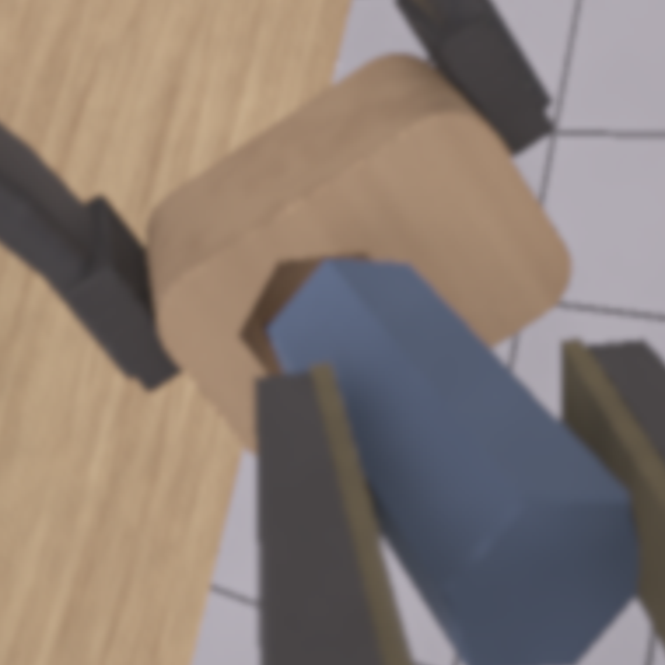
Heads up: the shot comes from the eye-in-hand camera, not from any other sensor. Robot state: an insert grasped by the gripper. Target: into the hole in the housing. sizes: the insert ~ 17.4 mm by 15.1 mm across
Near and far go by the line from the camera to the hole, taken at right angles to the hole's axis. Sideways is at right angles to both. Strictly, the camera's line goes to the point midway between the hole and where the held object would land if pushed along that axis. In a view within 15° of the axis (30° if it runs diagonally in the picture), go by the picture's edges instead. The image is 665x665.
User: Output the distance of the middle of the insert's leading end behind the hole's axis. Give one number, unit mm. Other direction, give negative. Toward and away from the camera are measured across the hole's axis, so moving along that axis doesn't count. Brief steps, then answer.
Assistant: Leading end at (349, 329), hole at (324, 325)
Gap along the axis ≈ 13.4 mm
Pushed straight in, it lands at (322, 266)
Its miss has a component of 55.3 px toward the viewer
Scale that way ≈ 8.24 px/mm
Offset = 55.3 / 8.24 = 6.7 mm
So: -6.7

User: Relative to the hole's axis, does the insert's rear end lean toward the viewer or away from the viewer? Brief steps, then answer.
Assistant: If it were straight, the insert would be seen about 32° from end-on
It's seen about 38° from end-on
Its rear end leans 38 - 32 = 6° away from the viewer, so its leading end points toward the viewer
So: away

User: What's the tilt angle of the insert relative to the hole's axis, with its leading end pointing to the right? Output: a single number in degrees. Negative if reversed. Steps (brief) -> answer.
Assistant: Leading end at (349, 329)
30 mm back along its center line: (505, 529)
If it were straight, that would be at (437, 529)
The difference has a component of 63.1 px to the right
At about 13.34 px/mm, that's 63.1 / 13.34 = 4.7 mm
Its rear end leans asin(4.7 / 30) = 9° that way, so its leading end points to the left
So: -9

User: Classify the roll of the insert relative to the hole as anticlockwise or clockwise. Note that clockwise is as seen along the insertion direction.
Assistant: clockwise
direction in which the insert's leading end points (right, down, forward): [-0.28, -0.30, 0.91]
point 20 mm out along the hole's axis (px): (367, 431)
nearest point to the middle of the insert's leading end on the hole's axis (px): (351, 392)
